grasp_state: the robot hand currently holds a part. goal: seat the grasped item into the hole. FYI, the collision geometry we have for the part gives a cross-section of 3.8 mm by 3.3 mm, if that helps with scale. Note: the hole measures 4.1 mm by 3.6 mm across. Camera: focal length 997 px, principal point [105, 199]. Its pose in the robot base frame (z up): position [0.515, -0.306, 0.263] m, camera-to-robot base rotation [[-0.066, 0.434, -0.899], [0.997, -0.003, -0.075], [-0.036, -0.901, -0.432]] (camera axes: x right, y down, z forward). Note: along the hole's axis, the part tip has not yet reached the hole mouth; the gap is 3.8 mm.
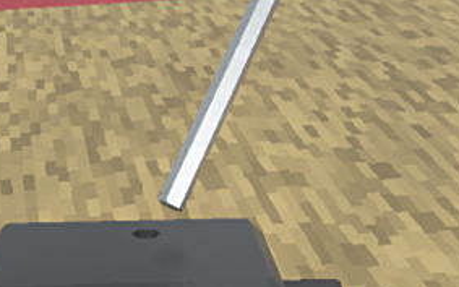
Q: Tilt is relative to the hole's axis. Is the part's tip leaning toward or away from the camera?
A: It's leaning toward the camera.
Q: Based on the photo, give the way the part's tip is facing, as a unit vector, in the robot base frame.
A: [0.53, -0.42, -0.74]
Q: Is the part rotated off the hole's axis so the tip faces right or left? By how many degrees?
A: 25° left
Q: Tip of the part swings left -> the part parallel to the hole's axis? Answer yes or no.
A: no
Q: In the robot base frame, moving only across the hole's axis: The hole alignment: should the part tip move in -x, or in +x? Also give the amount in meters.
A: 0.0002 m +x
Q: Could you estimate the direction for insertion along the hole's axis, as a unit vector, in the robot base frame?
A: [0.13, 0.00, -0.99]
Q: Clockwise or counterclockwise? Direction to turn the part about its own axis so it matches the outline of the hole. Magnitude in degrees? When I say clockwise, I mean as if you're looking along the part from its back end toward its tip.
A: 2° clockwise
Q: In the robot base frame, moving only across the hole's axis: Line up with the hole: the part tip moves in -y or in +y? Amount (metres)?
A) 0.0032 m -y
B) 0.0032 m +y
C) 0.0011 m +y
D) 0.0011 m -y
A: A
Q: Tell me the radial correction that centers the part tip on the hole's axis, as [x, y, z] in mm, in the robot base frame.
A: [0.2, -3.2, 0.0]
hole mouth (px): [146, 233]
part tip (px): [169, 206]
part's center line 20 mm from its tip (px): [230, 76]
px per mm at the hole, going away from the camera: 2.5
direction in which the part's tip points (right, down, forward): [-0.42, 0.90, -0.13]
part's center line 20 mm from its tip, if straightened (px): [168, 59]
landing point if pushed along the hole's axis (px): [169, 233]
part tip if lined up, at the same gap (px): [145, 207]
